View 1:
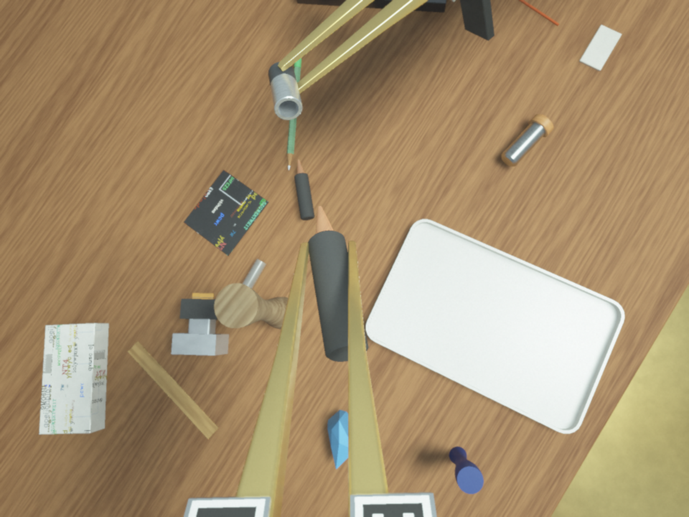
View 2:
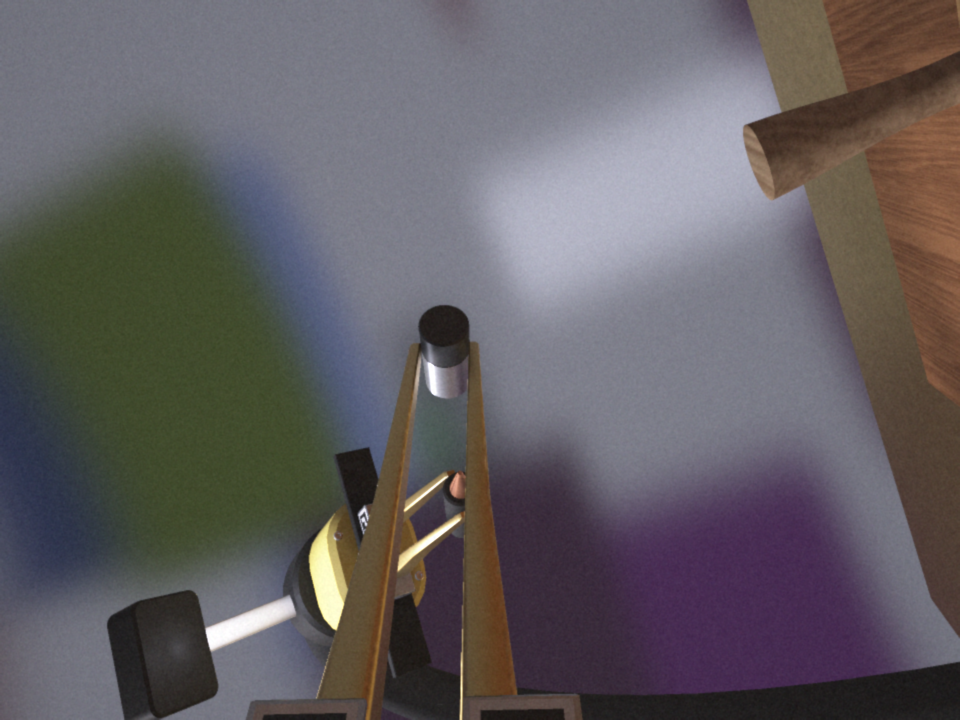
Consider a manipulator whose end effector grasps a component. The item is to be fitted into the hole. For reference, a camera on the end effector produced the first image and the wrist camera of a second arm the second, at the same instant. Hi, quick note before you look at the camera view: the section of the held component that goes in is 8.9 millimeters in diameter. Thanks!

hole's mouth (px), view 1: [288, 109]
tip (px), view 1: [319, 207]
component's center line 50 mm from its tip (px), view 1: [339, 313]
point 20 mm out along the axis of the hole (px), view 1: [294, 136]
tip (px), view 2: [459, 472]
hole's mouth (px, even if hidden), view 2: [448, 379]
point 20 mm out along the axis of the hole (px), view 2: [450, 409]
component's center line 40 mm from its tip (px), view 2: [461, 505]
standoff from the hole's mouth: 65.0 mm
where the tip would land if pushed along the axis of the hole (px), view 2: [453, 391]
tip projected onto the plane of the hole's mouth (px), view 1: [297, 107]

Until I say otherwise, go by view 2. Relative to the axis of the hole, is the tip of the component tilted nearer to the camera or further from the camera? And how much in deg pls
nearer, 1°

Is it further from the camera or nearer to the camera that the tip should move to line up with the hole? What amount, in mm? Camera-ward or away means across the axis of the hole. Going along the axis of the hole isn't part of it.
further, 4.4 mm

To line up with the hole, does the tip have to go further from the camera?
yes

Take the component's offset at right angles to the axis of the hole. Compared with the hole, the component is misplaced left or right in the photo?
Right

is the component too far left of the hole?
no

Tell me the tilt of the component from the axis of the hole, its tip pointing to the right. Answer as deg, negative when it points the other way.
0
